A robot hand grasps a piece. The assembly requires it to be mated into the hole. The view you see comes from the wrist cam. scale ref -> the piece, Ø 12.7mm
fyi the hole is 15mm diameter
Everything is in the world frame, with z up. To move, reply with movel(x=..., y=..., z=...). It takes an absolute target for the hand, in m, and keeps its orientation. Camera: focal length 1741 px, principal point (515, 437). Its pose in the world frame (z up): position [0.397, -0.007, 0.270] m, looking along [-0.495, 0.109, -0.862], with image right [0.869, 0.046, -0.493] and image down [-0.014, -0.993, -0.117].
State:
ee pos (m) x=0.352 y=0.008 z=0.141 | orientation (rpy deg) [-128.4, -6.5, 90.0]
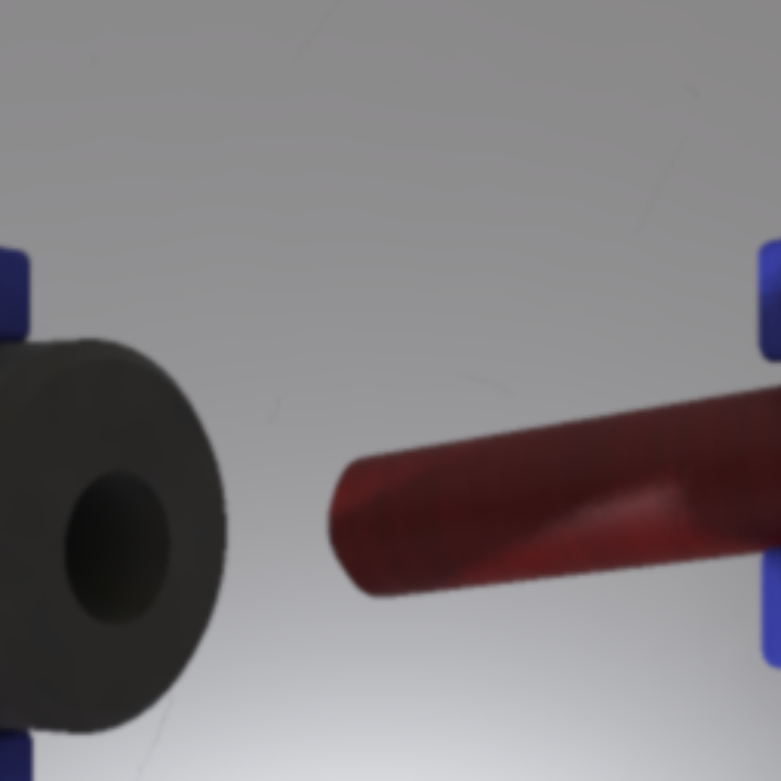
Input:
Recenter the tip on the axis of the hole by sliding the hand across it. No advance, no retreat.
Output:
movel(x=0.352, y=0.006, z=0.140)
